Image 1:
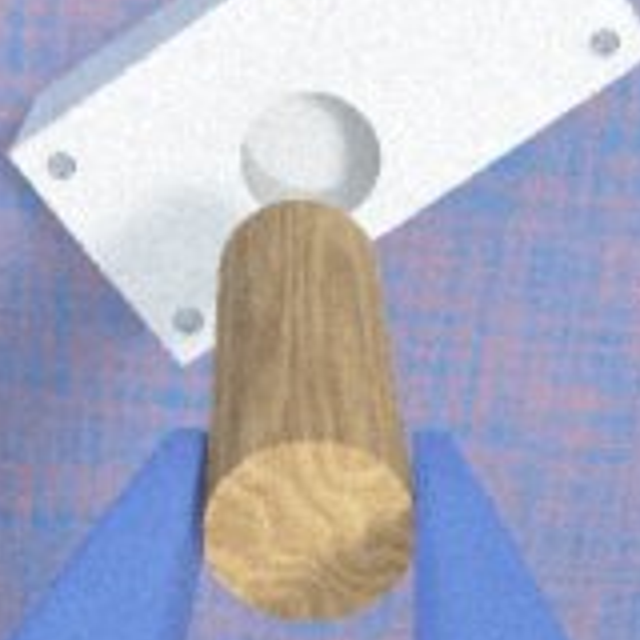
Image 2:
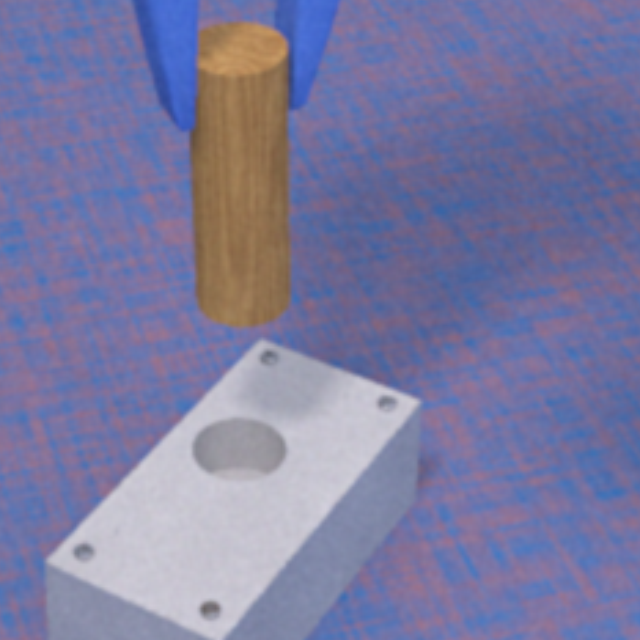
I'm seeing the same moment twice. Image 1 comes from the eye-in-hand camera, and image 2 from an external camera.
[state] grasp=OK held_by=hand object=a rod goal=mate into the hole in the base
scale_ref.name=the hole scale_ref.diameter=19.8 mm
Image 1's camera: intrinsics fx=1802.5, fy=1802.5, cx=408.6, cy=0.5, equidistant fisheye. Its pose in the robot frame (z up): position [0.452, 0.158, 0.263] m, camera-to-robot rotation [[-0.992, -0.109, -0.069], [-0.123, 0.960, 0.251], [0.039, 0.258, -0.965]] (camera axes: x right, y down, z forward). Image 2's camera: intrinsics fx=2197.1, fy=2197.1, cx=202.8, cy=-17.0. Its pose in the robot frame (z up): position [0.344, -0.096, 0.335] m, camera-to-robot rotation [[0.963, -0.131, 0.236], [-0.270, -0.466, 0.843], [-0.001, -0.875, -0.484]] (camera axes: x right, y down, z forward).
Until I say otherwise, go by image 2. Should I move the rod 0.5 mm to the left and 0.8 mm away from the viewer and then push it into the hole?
Not yet. That move goes the wrong way. Move the rod 0.5 mm to the left and 0.8 mm toward the viewer. Then guide it straight in.
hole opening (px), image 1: (310, 159)
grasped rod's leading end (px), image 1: (299, 274)
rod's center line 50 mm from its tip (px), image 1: (308, 486)
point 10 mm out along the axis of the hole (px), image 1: (309, 184)
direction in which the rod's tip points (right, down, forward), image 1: [-0.07, -0.26, 0.96]
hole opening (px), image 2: (239, 449)
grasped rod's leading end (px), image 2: (243, 297)
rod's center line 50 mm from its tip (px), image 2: (237, 87)
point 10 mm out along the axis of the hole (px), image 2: (239, 411)
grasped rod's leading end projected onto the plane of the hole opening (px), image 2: (242, 446)
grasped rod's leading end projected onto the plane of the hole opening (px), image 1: (304, 162)
